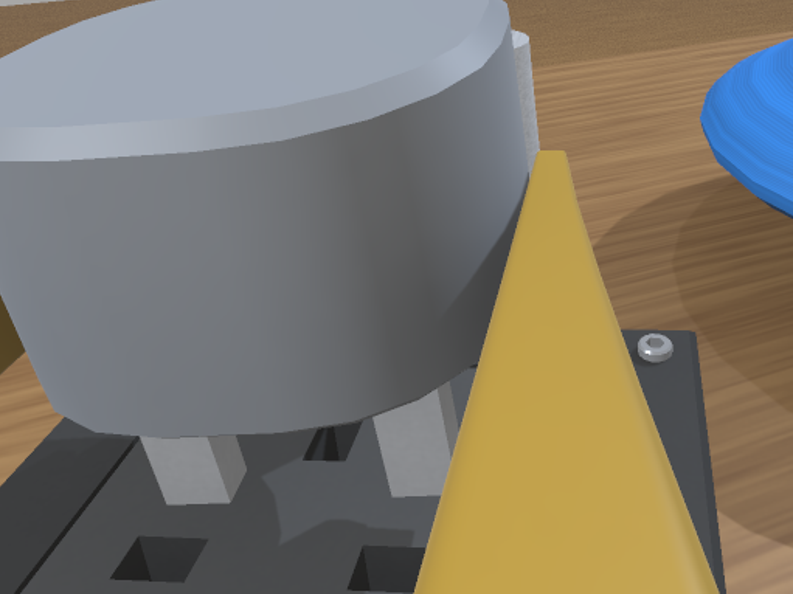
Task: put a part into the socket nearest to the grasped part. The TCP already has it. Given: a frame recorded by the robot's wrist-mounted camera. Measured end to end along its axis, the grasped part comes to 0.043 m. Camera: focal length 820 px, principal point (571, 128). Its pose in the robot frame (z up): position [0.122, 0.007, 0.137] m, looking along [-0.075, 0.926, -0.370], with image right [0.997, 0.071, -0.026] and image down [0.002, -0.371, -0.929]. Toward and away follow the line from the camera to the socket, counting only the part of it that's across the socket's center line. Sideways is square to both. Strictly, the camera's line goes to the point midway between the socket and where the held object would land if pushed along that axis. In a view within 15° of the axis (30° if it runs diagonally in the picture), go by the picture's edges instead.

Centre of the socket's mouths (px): (312, 483)
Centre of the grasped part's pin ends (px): (346, 415)
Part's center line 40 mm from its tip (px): (255, 66)
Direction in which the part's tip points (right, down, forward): [0.09, 0.91, 0.41]
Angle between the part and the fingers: 83°
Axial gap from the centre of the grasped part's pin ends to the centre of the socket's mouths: 3 mm
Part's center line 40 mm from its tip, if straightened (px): (289, 59)
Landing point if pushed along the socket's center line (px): (350, 441)
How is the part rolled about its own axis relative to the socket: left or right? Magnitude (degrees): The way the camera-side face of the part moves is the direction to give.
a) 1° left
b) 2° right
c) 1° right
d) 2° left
b
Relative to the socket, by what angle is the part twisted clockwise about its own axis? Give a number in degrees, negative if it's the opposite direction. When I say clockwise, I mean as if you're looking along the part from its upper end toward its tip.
-2
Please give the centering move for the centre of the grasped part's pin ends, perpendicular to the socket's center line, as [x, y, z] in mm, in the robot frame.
[-1.9, -6.1, 0.0]
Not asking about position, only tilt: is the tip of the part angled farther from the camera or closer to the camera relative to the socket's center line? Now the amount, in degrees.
Farther, 1°
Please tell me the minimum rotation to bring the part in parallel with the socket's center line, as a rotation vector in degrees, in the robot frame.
[-3, 3, 0]
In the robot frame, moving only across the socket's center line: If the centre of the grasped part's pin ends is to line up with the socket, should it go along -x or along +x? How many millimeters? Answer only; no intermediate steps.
-x, 2 mm
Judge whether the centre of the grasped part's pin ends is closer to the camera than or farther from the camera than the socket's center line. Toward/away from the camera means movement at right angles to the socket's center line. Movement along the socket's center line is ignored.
Farther
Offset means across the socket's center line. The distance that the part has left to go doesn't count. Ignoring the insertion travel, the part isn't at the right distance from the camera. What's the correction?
Bring it closer to the camera.
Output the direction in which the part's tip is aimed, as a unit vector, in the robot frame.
[0.06, 0.04, -1.00]
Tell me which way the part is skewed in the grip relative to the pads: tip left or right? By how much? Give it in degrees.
Right, 4°
